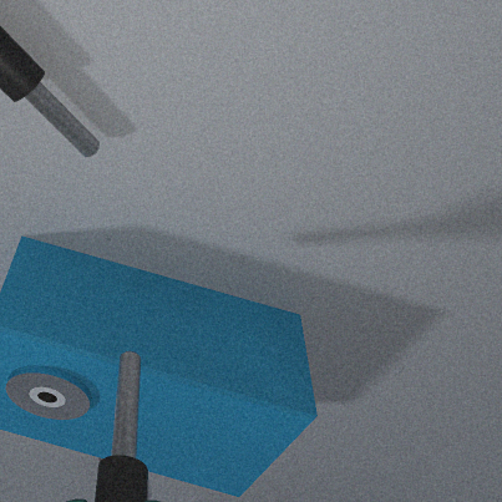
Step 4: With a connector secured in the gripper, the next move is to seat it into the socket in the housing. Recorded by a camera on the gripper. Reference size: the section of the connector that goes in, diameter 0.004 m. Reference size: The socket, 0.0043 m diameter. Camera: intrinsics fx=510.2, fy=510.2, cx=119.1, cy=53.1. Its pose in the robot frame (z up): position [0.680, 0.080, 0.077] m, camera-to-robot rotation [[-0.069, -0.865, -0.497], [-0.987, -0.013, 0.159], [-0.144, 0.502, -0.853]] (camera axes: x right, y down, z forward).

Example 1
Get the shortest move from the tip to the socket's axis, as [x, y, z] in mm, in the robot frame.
[-19.4, 18.9, 0.0]
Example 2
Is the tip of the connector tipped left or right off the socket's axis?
left
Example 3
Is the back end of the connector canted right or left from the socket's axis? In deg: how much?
right, 3°
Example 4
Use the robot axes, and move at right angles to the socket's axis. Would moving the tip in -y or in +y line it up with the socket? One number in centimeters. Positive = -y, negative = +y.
-1.89
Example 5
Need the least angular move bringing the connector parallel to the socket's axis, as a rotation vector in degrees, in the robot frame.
[-4, -4, 0]
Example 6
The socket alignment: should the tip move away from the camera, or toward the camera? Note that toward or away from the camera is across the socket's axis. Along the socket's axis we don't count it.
away
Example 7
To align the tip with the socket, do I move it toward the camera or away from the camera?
away
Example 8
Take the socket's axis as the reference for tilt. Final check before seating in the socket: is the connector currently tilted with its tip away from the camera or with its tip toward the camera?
It is tilted with its tip 4° away from the camera.
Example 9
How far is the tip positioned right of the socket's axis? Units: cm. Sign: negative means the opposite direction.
+1.46
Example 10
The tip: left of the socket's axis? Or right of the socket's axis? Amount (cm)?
right, 1.46 cm
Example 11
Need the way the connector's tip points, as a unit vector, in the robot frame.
[-0.07, 0.06, -1.00]
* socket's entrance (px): (47, 397)
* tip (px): (130, 355)
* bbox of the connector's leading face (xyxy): [123, 350, 138, 360]
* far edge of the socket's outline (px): (46, 402)
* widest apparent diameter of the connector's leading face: 15 px
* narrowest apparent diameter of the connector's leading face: 9 px
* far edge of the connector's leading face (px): (129, 360)
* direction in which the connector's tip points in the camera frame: [0.08, -0.44, 0.89]
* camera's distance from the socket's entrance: 13.1 cm
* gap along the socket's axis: 0.03 cm
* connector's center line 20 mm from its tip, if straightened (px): (114, 487)
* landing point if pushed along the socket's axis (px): (130, 354)
